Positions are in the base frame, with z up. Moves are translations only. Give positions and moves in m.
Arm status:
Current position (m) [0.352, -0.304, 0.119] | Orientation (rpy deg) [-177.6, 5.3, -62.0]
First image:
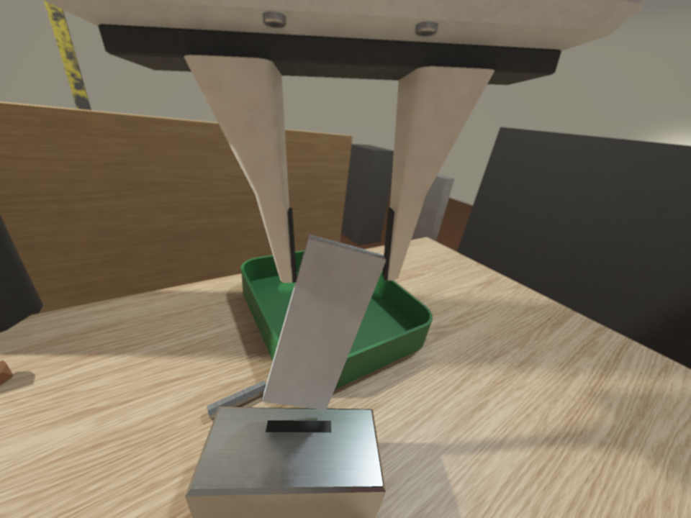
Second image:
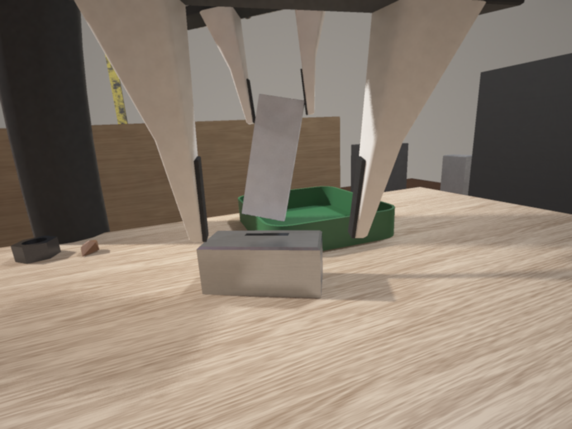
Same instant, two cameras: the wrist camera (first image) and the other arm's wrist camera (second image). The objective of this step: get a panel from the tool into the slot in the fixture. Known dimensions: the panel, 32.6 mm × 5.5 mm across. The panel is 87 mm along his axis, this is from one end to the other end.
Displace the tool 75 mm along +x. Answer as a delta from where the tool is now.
[0.075, 0.000, 0.000]
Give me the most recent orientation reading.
[-177.6, 5.3, -62.0]
